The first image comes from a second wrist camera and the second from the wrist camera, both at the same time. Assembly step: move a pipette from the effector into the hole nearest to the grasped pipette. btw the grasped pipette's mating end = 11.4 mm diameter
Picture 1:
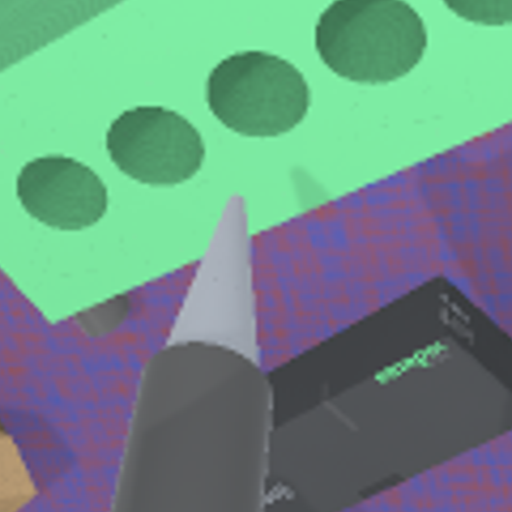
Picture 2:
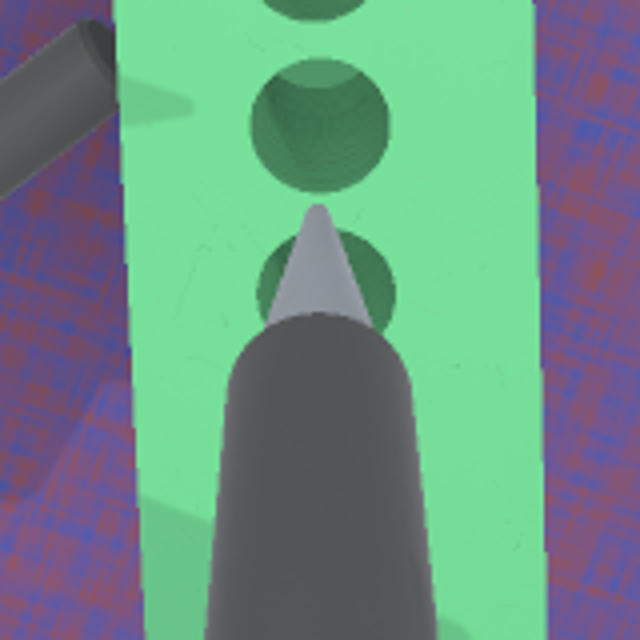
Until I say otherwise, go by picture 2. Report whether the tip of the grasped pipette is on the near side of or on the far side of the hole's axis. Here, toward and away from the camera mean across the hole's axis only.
near side
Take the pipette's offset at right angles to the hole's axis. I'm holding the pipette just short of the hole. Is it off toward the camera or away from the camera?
It's off toward the camera.
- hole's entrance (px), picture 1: (257, 95)
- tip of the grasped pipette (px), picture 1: (236, 201)
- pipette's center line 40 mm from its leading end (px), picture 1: (193, 466)
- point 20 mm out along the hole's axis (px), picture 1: (242, 182)
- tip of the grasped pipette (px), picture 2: (317, 215)
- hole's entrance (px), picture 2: (320, 126)
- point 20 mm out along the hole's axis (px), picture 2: (322, 210)
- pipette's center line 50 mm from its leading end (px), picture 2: (320, 574)
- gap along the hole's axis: 23 mm
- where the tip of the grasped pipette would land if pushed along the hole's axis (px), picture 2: (315, 117)
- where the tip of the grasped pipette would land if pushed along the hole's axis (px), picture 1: (253, 100)
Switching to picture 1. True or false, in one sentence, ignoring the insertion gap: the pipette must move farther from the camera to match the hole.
False, it must not move farther from the camera.
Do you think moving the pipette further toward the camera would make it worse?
No
